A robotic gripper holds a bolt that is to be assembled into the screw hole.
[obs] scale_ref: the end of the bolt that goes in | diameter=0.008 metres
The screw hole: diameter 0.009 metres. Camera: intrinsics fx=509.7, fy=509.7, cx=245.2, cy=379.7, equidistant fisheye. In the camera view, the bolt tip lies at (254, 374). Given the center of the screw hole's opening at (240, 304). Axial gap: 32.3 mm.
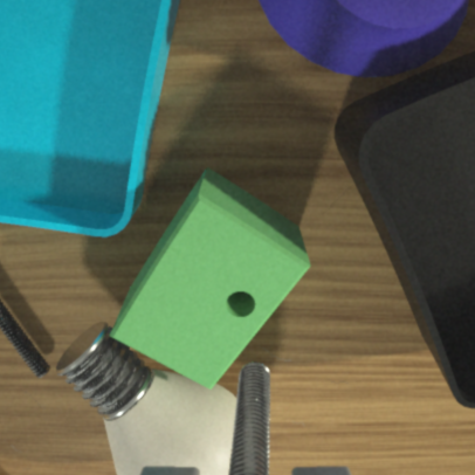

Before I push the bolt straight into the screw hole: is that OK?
Not yet. Tilt the bolt's back end 3° to the right and 6° away from the viewer, pivoting on its tip. Shift the bolt 4 mm to the left and 3 mm toward the viewer. Then guide it straight in.
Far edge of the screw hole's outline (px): (240, 317)
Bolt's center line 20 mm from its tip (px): (252, 419)
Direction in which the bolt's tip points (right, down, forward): [0.05, -0.51, 0.86]
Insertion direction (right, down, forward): [0.00, -0.59, 0.81]
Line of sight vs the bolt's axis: 30°
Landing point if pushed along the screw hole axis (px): (253, 313)
